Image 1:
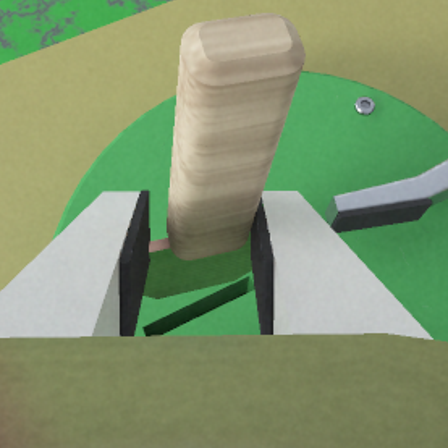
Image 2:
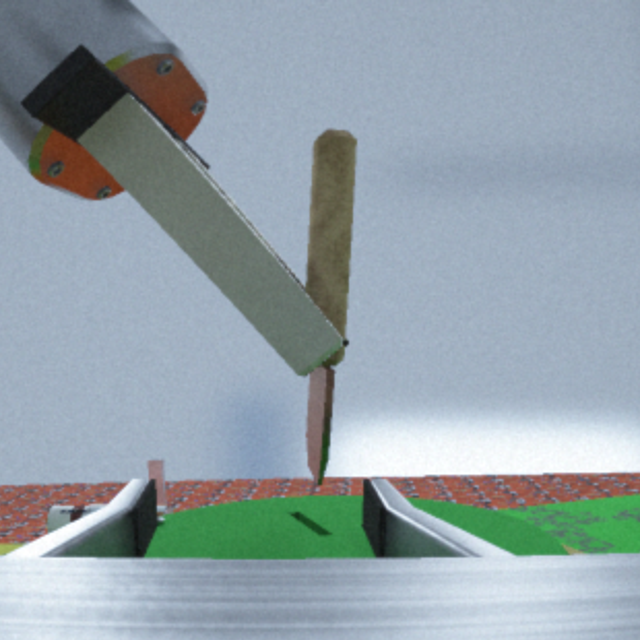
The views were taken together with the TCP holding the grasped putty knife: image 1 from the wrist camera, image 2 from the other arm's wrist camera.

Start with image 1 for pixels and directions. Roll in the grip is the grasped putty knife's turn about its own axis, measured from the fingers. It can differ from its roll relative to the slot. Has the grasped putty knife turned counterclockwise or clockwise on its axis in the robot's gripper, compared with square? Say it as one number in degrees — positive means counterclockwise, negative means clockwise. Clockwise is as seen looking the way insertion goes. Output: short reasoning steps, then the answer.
Across its tip, its midline runs from (157, 296) to (233, 278)
Square in the fingers, that would run from (156, 287) to (235, 288)
So it's rolled about 14° counterclockwise
Answer: 14

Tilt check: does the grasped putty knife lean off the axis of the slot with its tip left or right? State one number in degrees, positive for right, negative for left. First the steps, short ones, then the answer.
Tip at (196, 287)
50 mm back along its center line: (215, 188)
If it were straight, that would be at (189, 219)
The difference has a component of 25.5 px right
At about 6.12 px/mm, that's 25.5 / 6.12 = 4.2 mm
Its back end leans asin(4.2 / 50) = 5° that way, so its tip points left
Answer: -5

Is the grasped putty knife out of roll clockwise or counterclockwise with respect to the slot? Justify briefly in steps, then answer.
Across its tip, its midline runs from (157, 296) to (233, 278)
Matched to the slot, that would run from (159, 304) to (231, 272)
So it's rolled about 11° clockwise
Answer: clockwise

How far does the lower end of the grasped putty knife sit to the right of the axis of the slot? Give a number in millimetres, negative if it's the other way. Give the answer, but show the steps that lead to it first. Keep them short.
Tip at (196, 287), slot at (199, 307)
Gap along the axis ≈ 13.2 mm
Pushed straight in, it lands at (197, 300)
Its miss has a component of 2.9 px left
Scale that way ≈ 4.21 px/mm
Offset = 2.9 / 4.21 = 0.7 mm
Answer: -0.7

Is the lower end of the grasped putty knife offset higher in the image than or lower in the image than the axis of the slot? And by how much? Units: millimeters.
1.8 mm higher

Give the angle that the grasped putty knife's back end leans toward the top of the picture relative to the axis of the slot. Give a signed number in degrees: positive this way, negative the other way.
6

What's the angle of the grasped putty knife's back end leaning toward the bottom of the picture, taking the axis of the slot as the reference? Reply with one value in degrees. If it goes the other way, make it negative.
-6
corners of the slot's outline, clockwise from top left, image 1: (142, 327), (249, 275), (256, 288), (147, 341)
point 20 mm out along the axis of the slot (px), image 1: (198, 289)
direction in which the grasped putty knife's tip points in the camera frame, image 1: [-0.11, 0.59, 0.80]
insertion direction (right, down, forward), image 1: [-0.02, 0.50, 0.87]
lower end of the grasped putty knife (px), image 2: (314, 475)
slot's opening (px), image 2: (309, 523)
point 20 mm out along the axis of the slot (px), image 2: (306, 450)
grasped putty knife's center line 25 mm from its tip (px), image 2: (320, 383)
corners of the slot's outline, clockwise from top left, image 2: (288, 513), (299, 512), (333, 534), (320, 536)
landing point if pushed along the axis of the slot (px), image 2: (316, 522)

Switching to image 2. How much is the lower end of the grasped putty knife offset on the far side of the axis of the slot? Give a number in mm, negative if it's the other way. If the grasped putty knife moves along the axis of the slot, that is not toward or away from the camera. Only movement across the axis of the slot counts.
0.5
